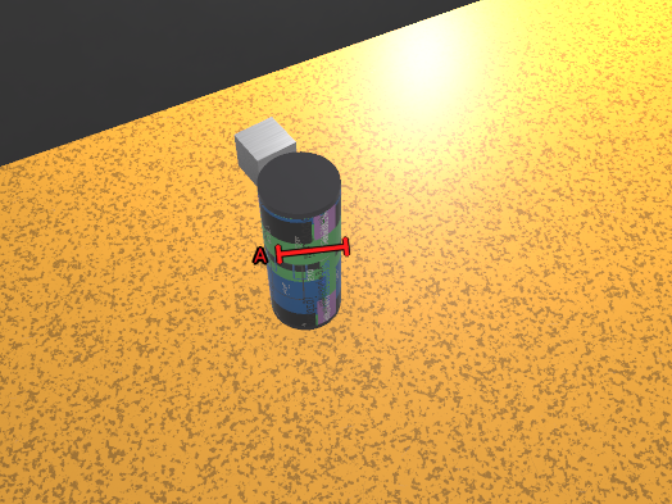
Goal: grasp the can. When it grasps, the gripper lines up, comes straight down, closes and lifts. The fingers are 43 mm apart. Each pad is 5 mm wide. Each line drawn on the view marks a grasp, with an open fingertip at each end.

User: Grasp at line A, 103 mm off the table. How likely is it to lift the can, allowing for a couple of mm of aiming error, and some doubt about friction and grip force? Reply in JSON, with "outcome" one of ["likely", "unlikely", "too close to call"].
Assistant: {"outcome": "unlikely"}
